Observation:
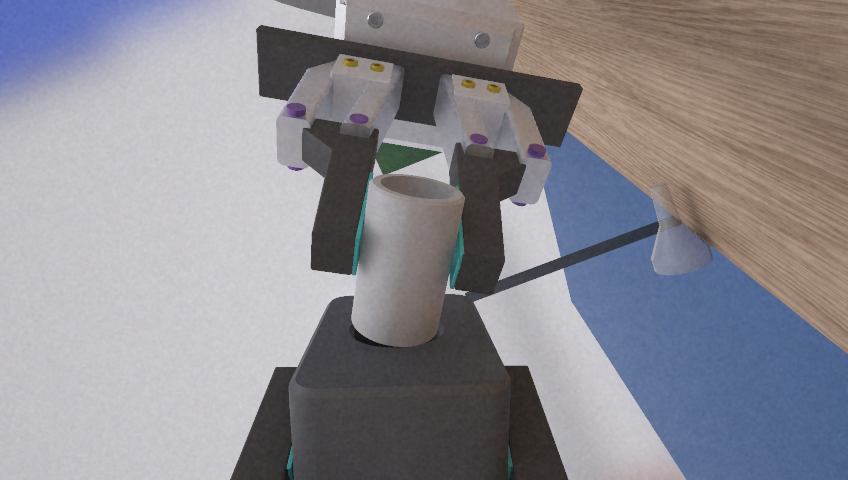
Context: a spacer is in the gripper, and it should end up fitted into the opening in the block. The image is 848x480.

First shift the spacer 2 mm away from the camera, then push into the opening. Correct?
No. Tilt the spacer's back end 9 degrees left and 11 degrees away from the camera, pivoting on its leading end. Then make that move, and push it straight in.
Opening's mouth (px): [396, 327]
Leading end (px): [394, 321]
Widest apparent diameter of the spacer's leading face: 87 px
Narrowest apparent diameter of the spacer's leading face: 46 px
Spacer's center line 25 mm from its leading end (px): [414, 208]
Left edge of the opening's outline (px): [353, 328]
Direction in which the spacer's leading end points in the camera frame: [-0.17, 0.92, 0.36]
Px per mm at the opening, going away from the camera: 1.7
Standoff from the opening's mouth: 2 mm
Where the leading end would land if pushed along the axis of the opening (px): [395, 332]
